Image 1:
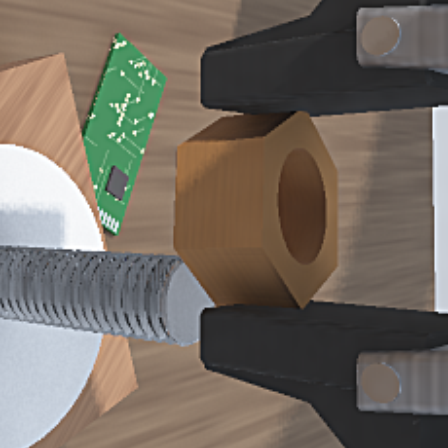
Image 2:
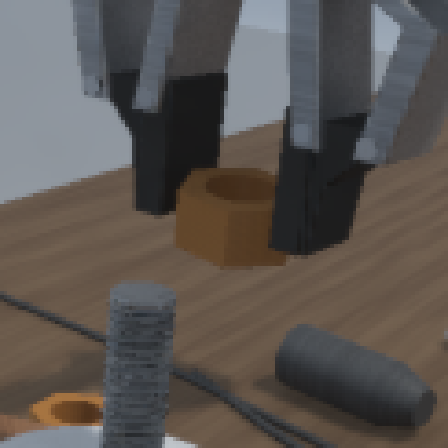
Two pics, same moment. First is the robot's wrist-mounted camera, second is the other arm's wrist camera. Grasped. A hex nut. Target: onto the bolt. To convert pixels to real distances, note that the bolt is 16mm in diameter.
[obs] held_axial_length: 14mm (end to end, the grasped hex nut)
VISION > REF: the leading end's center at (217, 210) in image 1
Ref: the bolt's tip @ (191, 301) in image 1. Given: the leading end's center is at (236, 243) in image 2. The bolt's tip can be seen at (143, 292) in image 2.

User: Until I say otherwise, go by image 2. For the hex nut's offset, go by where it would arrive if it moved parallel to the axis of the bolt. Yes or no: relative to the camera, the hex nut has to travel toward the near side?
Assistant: Yes
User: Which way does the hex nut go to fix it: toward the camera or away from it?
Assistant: Toward the camera, 1.6 mm.
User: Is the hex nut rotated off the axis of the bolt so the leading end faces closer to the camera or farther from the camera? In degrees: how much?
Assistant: Farther, 6°
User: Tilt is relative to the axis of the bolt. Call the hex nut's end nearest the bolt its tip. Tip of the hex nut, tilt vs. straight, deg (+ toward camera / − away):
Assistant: -6°
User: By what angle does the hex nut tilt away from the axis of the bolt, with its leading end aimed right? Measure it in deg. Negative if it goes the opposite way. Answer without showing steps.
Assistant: 0
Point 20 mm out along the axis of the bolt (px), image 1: (297, 312)
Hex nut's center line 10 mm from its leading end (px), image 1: (279, 207)
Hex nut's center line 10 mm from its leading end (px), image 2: (240, 203)
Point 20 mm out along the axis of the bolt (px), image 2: (150, 209)
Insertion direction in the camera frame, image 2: [-0.09, 0.95, 0.31]
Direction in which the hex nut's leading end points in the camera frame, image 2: [-0.08, 0.91, 0.41]
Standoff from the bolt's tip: 13.4 mm
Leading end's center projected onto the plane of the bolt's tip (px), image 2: (230, 297)
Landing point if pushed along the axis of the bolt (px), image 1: (148, 209)
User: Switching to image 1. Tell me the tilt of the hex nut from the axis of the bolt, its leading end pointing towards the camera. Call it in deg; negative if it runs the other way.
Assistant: 5
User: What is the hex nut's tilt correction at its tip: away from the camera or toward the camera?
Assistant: The tip needs 5° away from the camera.
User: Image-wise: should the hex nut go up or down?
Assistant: Down
